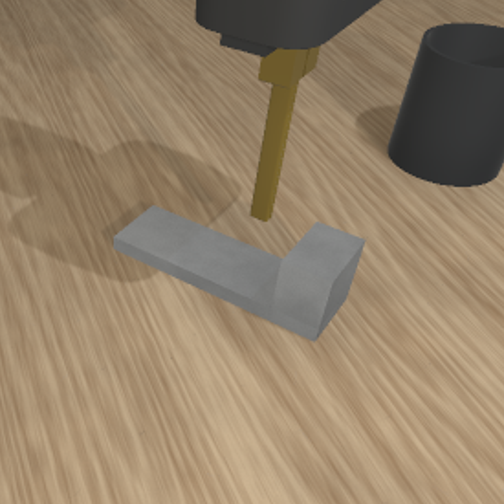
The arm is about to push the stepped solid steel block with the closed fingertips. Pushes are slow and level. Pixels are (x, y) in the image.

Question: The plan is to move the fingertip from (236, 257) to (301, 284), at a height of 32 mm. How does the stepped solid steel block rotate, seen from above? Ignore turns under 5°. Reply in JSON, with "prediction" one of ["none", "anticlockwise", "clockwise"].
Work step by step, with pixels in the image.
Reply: In the image, it goes mostly right.
The center of mass is at (262, 269). Projected to the push's height, it's at (267, 243).
The push's line passes below the center of mass.
Pushing right, below the center of mass, turns it counterclockwise.
Answer: {"prediction": "anticlockwise"}
